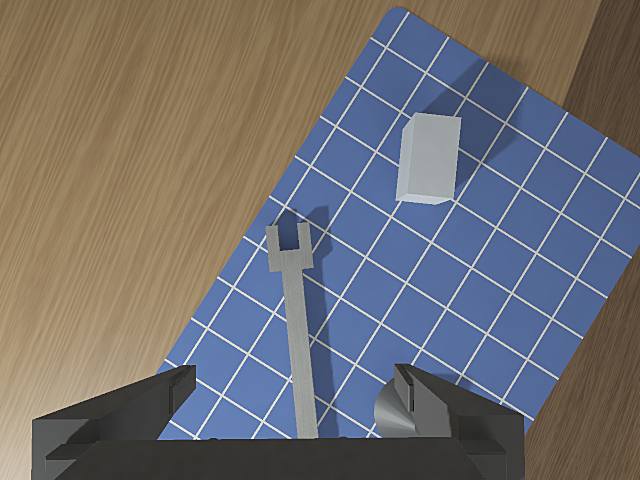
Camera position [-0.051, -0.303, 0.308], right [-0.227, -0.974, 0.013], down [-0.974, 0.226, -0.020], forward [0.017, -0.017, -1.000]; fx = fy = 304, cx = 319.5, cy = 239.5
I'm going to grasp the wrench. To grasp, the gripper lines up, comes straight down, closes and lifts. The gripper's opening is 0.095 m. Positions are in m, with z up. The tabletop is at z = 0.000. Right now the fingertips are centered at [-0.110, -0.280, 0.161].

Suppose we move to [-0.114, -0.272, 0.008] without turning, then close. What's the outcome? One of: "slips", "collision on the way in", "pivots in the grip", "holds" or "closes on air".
holds
